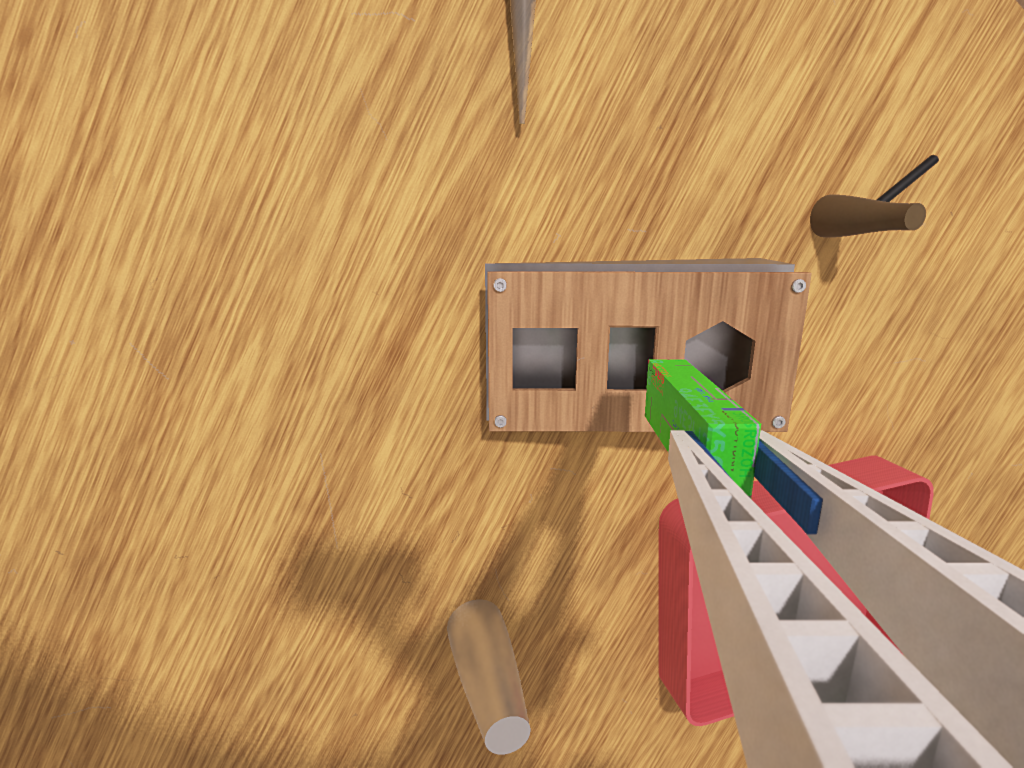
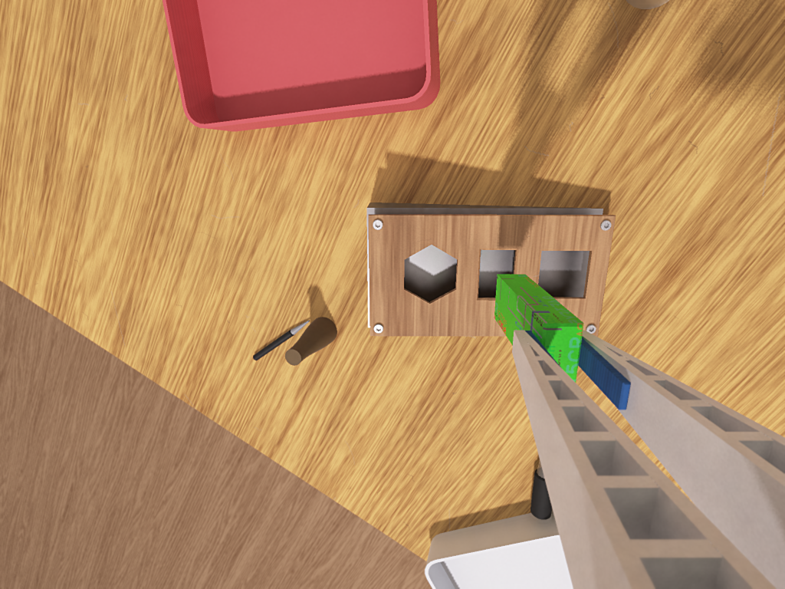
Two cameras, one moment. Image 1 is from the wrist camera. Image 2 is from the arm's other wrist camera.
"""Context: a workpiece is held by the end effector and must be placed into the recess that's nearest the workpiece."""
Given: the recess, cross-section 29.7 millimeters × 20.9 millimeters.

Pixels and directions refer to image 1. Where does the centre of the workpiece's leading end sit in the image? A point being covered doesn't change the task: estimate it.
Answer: [663, 387]

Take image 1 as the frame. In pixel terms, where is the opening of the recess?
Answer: [631, 360]

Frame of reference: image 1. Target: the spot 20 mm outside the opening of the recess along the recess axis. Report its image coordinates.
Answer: [641, 371]

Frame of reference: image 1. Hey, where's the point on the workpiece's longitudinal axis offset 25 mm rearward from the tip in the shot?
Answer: [682, 409]

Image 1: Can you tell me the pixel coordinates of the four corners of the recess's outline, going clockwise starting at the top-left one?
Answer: [610, 327], [657, 327], [652, 391], [607, 391]

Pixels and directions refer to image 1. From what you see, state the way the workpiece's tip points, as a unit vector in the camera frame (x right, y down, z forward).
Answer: [0.00, -0.29, 0.96]

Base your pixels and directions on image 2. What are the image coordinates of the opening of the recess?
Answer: [497, 274]

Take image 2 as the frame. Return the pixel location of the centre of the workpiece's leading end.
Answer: [509, 295]

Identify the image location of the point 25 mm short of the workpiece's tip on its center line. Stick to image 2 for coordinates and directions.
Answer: [523, 312]

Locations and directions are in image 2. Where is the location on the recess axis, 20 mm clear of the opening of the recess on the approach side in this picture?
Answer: [505, 283]

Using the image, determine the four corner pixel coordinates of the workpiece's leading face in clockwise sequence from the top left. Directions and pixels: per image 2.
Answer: [498, 275], [522, 275], [519, 315], [495, 315]

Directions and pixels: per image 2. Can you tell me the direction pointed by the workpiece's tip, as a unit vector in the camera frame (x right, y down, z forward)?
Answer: [0.00, -0.29, 0.96]

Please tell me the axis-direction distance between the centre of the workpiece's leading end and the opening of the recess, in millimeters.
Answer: 42.2

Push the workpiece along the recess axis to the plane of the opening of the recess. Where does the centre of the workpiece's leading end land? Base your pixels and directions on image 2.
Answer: [490, 275]

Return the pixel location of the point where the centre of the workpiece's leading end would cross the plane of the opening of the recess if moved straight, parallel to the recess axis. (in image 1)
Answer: [640, 360]

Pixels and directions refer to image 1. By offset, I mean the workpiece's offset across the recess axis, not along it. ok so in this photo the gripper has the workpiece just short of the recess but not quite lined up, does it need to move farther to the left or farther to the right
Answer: farther to the left

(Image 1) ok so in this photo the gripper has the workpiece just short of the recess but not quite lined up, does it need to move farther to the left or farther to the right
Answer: farther to the left

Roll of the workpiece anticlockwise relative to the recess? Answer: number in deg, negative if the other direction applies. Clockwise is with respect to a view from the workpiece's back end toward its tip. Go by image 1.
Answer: 0

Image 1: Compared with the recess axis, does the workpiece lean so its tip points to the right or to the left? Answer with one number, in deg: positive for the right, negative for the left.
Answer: 0

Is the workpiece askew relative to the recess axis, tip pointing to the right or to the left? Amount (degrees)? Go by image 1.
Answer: 0°

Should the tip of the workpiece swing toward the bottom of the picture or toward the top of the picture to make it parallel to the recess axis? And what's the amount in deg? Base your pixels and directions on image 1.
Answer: 0°

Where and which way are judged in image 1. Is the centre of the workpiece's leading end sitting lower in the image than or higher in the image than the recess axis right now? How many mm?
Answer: 0.0 mm
